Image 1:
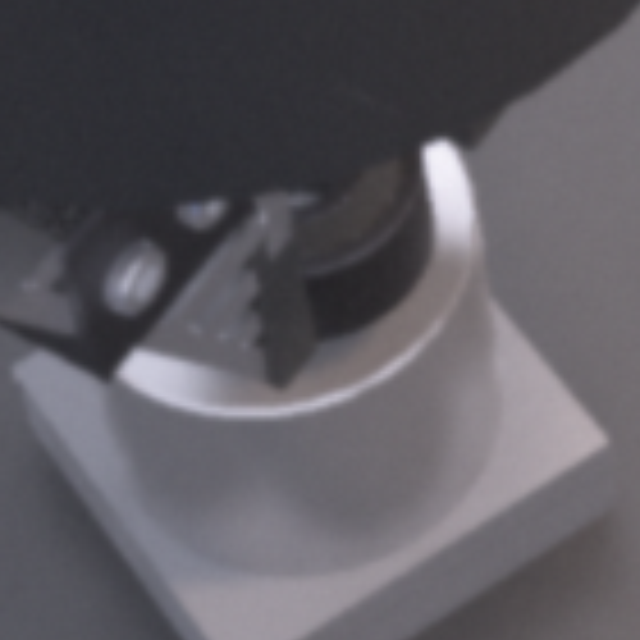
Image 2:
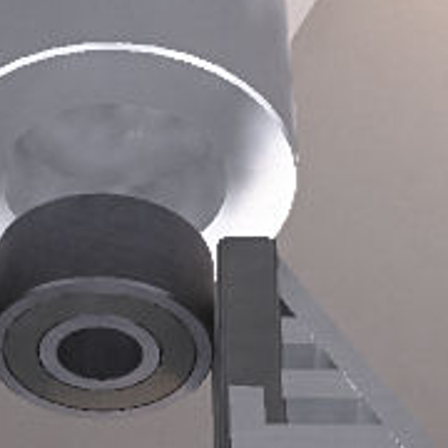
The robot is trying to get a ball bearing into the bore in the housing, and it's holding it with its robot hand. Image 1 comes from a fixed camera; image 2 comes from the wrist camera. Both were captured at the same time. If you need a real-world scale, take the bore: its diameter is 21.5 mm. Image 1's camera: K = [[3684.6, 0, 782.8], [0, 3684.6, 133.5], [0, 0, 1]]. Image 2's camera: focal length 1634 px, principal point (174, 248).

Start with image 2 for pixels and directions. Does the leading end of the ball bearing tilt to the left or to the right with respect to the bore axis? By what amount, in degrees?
1° right
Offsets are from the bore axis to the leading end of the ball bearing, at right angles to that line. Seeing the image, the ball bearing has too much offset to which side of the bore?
The left
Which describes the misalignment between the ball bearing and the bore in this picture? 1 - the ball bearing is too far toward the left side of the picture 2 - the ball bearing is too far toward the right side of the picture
1
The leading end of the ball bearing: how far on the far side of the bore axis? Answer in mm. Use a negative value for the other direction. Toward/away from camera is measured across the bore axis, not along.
+5.7
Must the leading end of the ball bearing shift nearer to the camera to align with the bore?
yes
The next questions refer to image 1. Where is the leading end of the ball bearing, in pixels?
(307, 233)
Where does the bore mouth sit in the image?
(267, 232)
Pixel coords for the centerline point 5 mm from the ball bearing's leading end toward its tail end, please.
(299, 200)
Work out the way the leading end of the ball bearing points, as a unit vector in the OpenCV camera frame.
[0.02, 0.56, 0.83]
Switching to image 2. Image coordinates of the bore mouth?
(114, 185)
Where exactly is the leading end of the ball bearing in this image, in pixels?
(103, 269)
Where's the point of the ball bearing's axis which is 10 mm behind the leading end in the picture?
(99, 352)
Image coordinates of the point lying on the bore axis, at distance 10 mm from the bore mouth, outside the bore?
(112, 264)
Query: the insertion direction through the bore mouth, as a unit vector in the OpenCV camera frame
[0.00, -0.75, 0.66]
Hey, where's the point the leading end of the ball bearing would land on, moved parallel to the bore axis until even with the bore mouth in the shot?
(105, 225)
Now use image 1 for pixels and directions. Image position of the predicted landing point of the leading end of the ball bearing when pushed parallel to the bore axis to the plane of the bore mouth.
(315, 271)
